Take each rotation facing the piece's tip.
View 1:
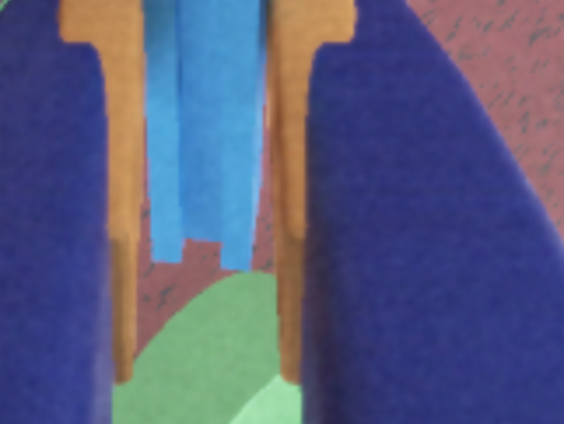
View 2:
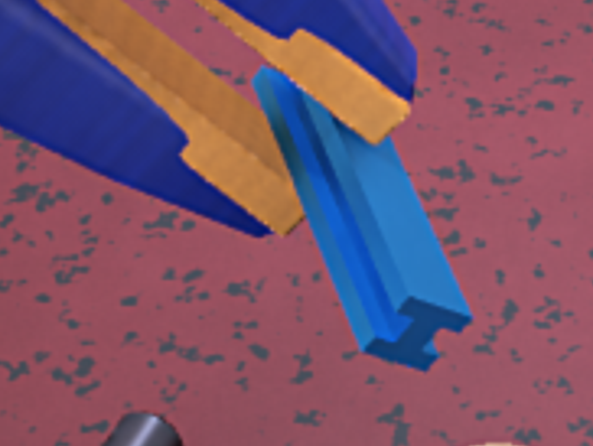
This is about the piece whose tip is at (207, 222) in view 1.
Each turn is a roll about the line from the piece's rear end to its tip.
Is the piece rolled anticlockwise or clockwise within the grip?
anticlockwise
